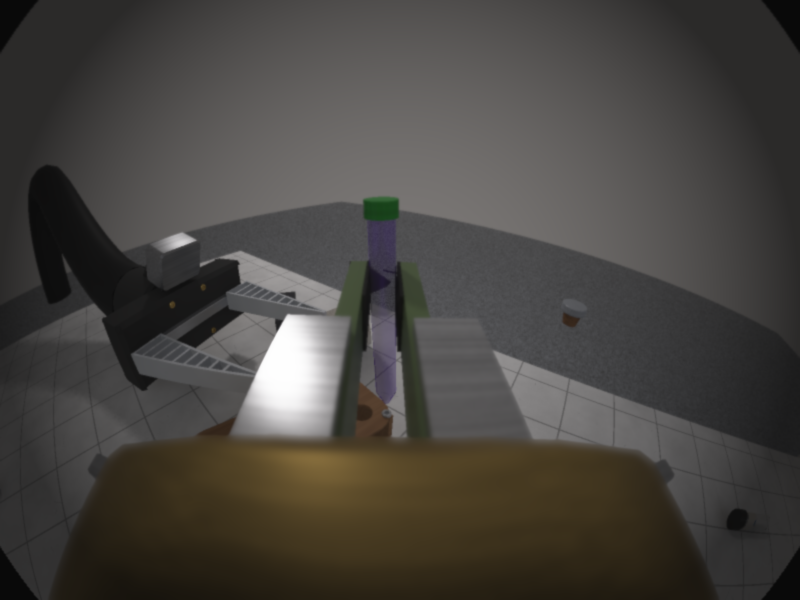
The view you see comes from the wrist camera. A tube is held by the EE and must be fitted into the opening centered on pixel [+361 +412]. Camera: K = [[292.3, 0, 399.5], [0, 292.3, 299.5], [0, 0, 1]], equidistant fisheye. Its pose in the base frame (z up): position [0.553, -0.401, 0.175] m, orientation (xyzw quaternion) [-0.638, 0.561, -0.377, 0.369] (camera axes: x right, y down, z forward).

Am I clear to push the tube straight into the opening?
Not yet. Swing the tube's tail end 4° right, pivoting on its bottom. Move the tube 13.9 mm left. Then guide it straight in.
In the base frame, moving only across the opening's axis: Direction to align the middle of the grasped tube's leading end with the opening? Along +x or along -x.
-x
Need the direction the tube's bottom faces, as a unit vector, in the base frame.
[0.04, -0.06, -1.00]
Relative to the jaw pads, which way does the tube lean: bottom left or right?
Right
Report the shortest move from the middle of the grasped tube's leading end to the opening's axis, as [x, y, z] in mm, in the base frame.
[-2.5, 13.7, 0.0]
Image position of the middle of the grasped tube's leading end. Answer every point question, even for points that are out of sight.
[386, 402]
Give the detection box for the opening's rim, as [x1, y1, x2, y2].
[350, 404, 372, 420]
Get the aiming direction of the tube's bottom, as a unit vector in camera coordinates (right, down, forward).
[0.00, 0.88, 0.47]
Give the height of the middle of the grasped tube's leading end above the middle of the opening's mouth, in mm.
8.5 mm
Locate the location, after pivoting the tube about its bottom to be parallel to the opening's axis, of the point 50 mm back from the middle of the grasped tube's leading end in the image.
[391, 325]
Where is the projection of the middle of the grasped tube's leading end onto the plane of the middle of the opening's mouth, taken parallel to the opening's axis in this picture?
[386, 412]
